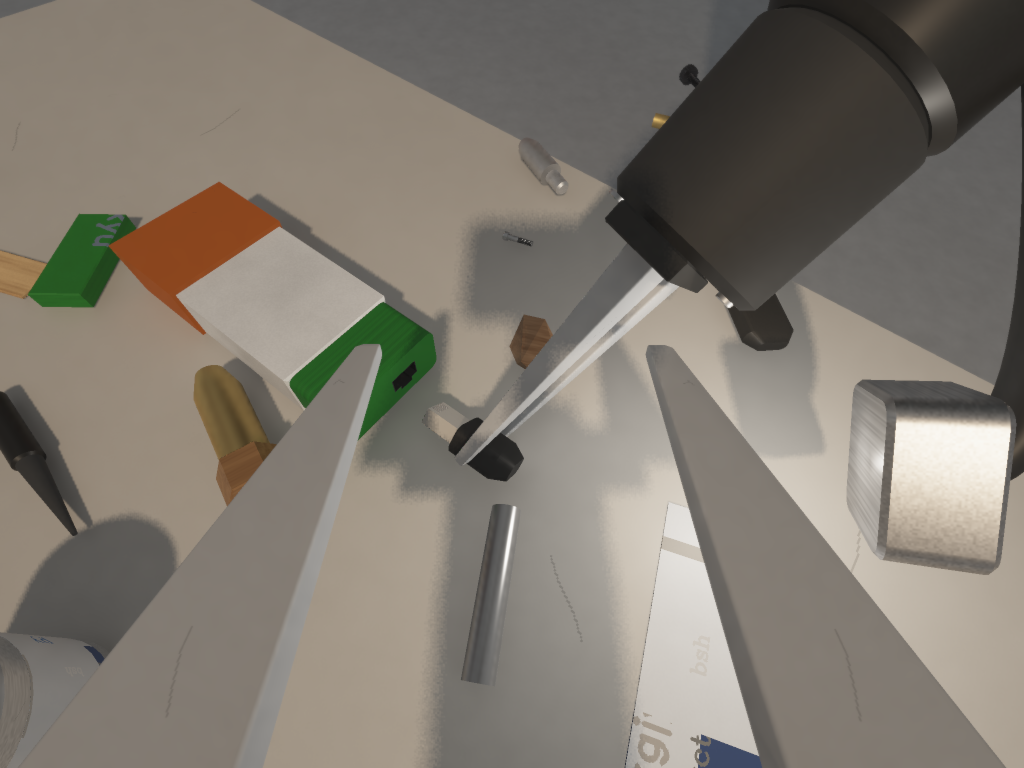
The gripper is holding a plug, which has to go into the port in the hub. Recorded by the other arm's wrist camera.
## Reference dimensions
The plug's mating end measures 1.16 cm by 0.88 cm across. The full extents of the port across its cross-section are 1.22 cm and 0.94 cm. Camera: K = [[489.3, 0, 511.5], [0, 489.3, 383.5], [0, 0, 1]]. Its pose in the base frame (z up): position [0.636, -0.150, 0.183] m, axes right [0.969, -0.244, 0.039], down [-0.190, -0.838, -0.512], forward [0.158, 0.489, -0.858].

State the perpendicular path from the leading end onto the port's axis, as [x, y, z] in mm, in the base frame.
[4.0, 3.3, -0.1]
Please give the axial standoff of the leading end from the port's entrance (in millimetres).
19.5
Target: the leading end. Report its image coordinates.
(432, 411)
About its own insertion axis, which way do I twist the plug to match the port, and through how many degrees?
Counterclockwise, through 43 degrees.
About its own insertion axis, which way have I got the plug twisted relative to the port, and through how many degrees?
Clockwise, through 43 degrees.
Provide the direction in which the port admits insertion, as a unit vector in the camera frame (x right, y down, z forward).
[-0.80, -0.53, 0.28]
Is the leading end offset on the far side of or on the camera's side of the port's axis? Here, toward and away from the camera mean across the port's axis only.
camera's side
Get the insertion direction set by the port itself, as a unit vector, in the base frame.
[-0.63, 0.78, 0.00]
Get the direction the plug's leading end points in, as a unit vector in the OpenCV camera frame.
[-0.81, -0.53, 0.24]
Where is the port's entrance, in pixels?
(404, 376)
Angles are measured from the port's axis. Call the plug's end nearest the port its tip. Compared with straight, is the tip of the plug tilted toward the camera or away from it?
The tip is tilted 2° toward the camera.
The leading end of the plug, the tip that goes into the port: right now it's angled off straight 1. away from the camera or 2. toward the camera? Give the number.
2
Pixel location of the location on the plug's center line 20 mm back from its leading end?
(473, 440)
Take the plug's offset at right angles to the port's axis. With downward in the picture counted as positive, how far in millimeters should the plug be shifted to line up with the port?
-4.9 mm
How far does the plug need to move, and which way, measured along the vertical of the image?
4.9 mm toward the top
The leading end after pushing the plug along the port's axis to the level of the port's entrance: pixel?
(395, 385)
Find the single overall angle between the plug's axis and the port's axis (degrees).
3
